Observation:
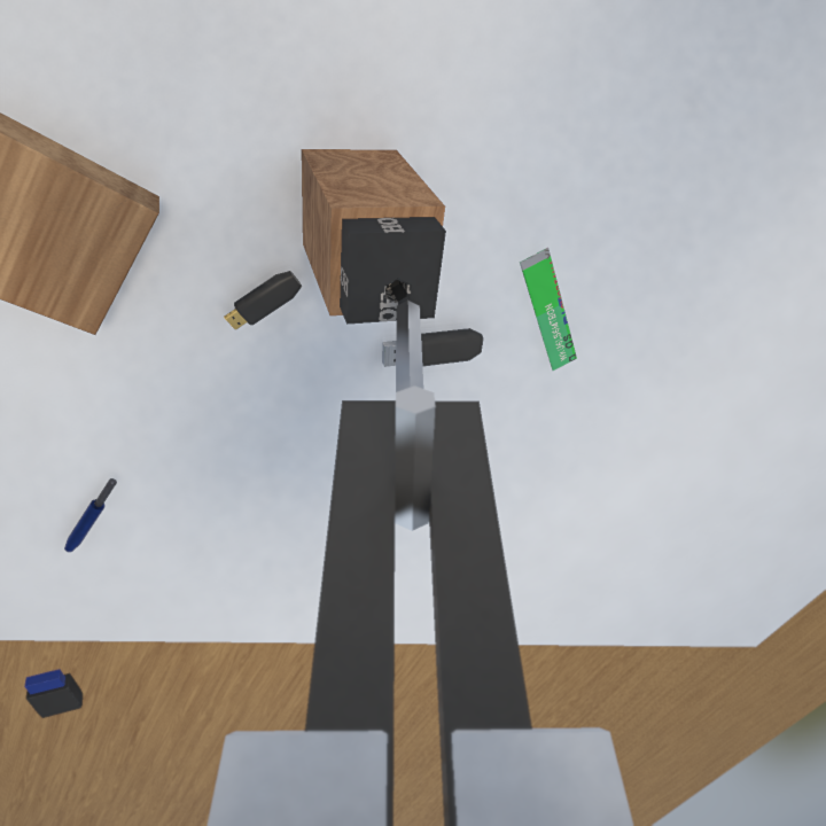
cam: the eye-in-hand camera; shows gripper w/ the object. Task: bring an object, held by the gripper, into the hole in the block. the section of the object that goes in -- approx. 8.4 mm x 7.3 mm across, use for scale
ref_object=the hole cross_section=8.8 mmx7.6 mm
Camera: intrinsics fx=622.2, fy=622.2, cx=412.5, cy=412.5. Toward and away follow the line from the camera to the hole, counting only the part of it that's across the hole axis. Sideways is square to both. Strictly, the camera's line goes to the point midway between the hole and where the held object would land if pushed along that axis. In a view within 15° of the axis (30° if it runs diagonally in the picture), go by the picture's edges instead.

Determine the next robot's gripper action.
Swing the object's tail end 13.9° right and 7.6° away from the camera, pivoting on its tip. Roll it 4.4° clockwise, as seen from its tail end. Then slide it straight in.
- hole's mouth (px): [397, 292]
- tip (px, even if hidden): [407, 311]
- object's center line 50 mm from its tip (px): [410, 411]
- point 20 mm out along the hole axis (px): [414, 323]
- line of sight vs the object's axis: 30.2°
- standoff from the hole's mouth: 12.5 mm
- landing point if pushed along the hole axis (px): [397, 292]
